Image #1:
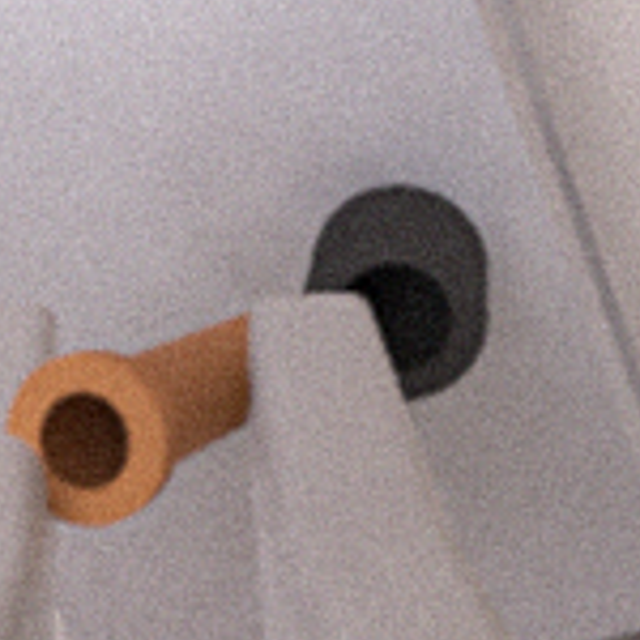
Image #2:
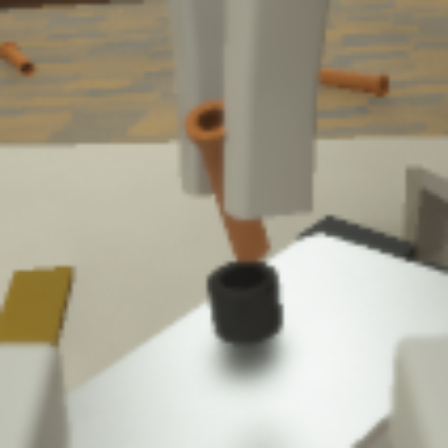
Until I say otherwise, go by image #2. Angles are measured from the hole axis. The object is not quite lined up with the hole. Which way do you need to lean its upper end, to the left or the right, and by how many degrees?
To the right, 7.5°

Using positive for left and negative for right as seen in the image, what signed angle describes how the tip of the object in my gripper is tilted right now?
-7.5°

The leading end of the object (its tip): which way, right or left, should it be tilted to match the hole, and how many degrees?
Left, 7.5°

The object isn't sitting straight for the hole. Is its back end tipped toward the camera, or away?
Toward

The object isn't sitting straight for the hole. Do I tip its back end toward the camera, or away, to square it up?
Away

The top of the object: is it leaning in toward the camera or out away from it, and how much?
In toward the camera, 17.2 degrees

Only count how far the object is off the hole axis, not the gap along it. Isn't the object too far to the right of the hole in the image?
Yes

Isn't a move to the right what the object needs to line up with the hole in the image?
No

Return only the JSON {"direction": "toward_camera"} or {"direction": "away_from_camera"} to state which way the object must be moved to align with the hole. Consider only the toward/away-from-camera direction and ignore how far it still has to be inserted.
{"direction": "away_from_camera"}
